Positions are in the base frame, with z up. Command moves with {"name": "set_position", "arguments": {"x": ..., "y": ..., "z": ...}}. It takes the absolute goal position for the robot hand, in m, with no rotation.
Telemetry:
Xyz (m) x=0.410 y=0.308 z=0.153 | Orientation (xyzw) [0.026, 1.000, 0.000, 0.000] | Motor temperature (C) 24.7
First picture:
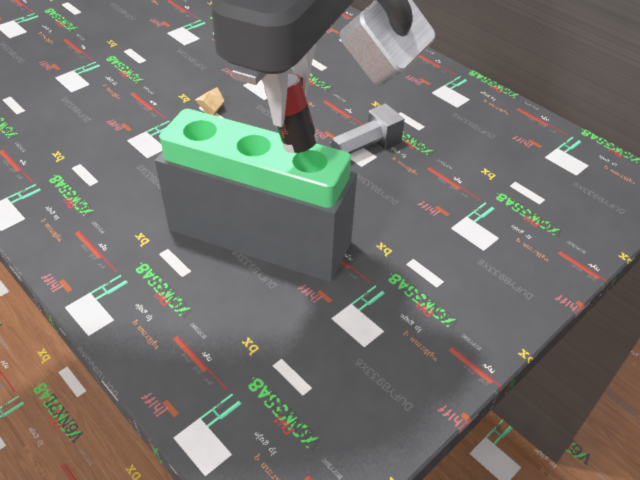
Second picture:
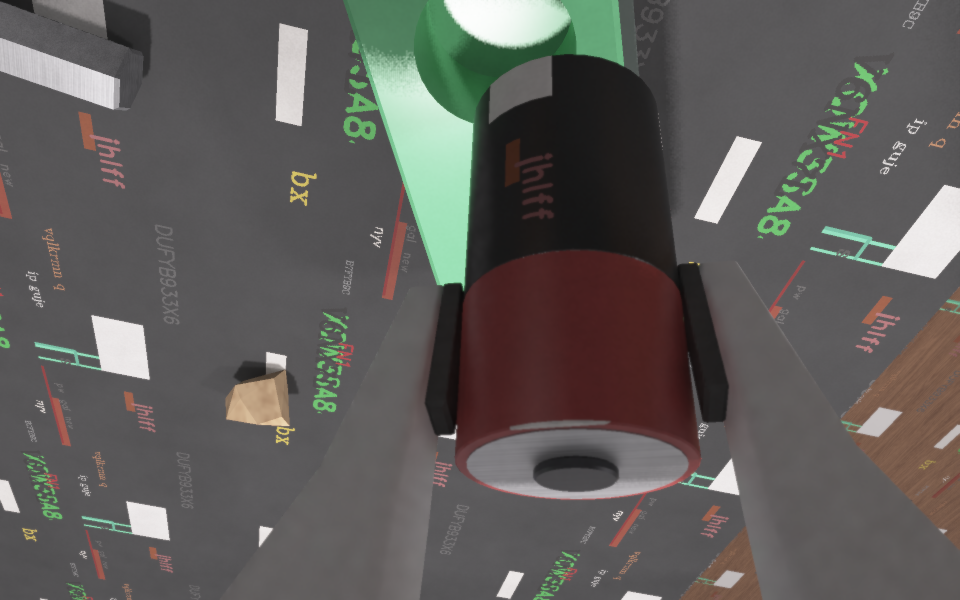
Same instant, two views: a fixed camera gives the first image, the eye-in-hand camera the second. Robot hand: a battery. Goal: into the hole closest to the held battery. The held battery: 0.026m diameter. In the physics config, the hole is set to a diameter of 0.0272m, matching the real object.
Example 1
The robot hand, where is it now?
x=0.410 y=0.308 z=0.153

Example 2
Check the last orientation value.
[0.026, 1.000, 0.000, 0.000]
